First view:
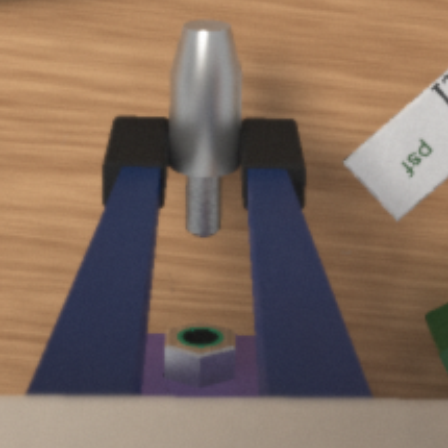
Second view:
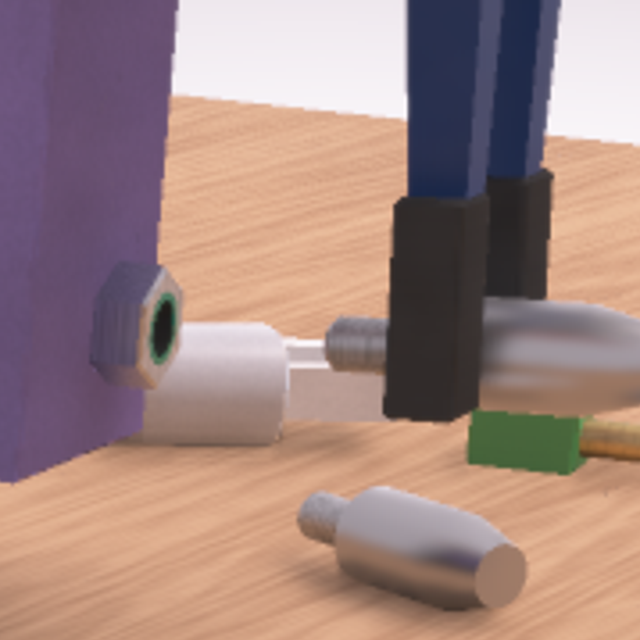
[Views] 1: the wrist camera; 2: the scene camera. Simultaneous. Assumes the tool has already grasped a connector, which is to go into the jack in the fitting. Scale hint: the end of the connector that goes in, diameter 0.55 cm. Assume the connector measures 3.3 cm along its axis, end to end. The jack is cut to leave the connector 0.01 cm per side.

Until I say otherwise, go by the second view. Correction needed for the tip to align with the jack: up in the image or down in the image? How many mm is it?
Down, 0.6 mm
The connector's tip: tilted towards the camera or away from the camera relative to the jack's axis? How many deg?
0°
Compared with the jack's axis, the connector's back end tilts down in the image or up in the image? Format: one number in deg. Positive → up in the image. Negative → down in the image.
3
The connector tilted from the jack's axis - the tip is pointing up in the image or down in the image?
Down
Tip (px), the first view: (203, 232)
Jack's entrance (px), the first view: (200, 337)
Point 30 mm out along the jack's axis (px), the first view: (205, 151)
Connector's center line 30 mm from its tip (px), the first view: (206, 43)
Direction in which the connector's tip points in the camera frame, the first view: [-0.03, 0.98, 0.22]
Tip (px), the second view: (330, 343)
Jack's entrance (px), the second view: (163, 328)
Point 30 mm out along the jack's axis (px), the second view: (454, 364)
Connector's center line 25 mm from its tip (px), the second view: (582, 360)
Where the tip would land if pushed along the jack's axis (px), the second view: (163, 322)
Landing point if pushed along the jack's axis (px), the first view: (200, 338)
